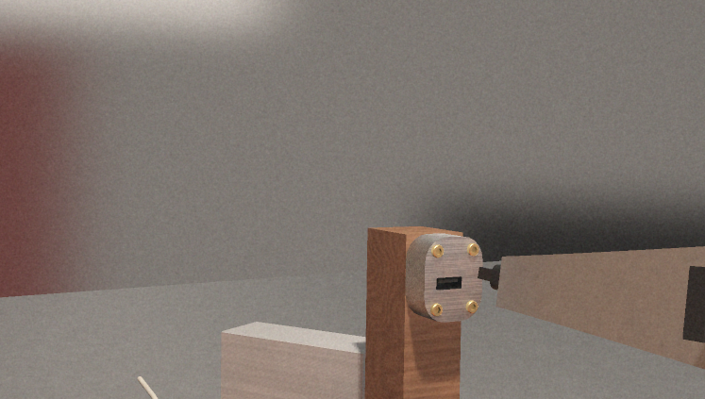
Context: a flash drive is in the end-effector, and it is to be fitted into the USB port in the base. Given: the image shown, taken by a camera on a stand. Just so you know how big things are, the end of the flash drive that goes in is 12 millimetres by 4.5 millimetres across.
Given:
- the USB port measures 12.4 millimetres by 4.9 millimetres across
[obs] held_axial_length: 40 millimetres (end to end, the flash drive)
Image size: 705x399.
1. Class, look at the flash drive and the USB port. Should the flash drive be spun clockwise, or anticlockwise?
anticlockwise
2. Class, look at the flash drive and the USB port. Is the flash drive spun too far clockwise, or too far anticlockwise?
clockwise
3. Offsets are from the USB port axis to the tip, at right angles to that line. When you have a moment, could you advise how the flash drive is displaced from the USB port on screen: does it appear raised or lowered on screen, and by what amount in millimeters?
Raised, 7 mm
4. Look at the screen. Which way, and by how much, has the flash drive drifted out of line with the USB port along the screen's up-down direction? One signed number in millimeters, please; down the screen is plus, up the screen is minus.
-7 mm
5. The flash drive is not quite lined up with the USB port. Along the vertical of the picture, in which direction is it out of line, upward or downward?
Upward
